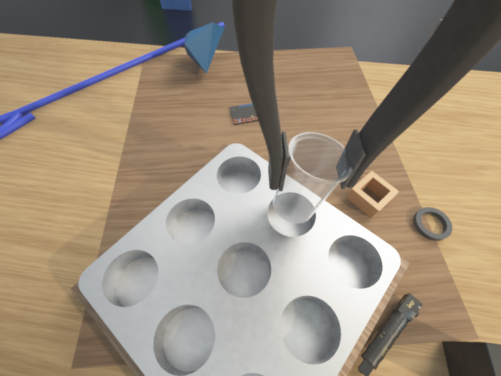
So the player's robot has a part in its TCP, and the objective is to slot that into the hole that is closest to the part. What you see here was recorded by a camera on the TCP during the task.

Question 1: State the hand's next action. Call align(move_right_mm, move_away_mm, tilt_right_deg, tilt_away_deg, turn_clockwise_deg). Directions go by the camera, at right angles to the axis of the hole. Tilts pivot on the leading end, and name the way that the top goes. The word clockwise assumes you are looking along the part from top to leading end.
align(0.7, 0.4, -8, -10, 0)

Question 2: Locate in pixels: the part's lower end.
(293, 204)

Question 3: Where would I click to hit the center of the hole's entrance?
(291, 213)

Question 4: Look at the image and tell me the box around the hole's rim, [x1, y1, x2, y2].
[267, 192, 316, 236]

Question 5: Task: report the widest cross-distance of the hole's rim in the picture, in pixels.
49 px

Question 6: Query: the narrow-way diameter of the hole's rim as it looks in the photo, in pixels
44 px

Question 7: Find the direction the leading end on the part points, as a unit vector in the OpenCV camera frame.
[-0.18, 0.60, 0.78]

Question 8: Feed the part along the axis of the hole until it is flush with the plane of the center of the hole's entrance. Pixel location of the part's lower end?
(290, 213)

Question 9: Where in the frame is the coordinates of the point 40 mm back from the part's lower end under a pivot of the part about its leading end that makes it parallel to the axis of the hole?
(304, 168)
